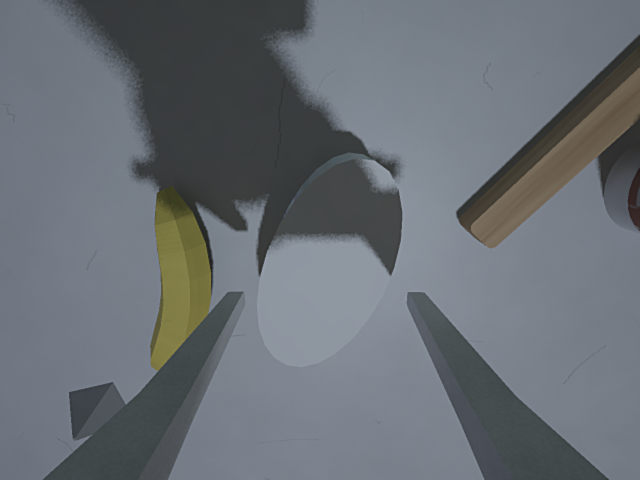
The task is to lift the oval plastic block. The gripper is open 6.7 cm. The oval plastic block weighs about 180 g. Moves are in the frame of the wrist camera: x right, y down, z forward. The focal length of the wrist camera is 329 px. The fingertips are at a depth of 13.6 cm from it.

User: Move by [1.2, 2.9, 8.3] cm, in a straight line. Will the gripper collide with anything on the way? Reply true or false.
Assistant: true
